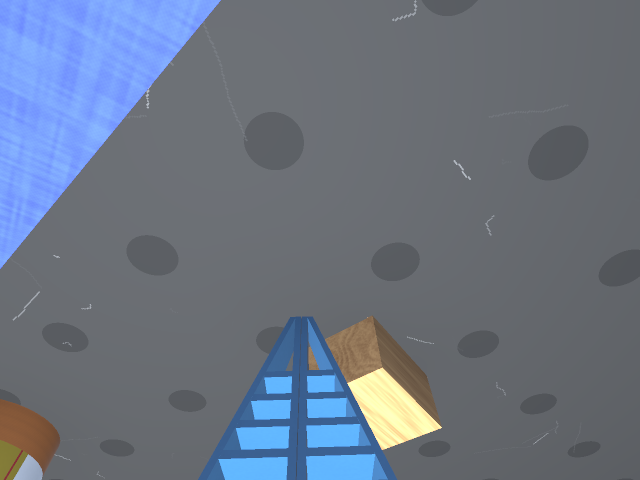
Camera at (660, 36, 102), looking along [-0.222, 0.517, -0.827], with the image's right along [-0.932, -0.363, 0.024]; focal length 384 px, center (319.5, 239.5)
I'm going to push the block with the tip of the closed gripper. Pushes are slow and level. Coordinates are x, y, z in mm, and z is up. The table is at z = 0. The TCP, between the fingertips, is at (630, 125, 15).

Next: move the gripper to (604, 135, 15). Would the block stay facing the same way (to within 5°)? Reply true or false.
false

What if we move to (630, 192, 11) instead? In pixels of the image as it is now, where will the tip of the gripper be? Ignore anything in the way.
(248, 426)

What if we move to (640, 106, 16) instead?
(292, 282)

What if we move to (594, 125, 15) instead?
(399, 353)

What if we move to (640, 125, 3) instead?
(275, 296)

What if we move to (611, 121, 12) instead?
(357, 329)
